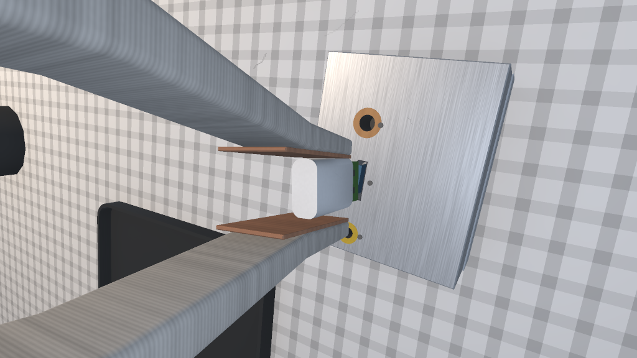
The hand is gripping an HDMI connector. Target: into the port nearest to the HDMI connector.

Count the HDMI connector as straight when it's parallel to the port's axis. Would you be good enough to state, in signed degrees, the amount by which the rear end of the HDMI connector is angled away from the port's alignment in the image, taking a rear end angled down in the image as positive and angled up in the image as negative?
-2°

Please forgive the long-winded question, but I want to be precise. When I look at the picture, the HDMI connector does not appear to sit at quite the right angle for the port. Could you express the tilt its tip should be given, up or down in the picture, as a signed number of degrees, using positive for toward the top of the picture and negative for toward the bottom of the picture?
+2°

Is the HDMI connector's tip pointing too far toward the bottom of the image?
Yes

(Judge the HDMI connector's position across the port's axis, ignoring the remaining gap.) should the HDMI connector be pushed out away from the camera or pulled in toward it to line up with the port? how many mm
pushed out away from the camera, 2.0 mm

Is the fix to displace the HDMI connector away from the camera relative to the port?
Yes

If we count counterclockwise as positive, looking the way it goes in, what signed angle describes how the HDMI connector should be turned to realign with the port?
-11°

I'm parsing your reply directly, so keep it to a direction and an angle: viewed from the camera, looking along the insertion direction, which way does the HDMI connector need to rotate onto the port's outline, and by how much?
clockwise 11°
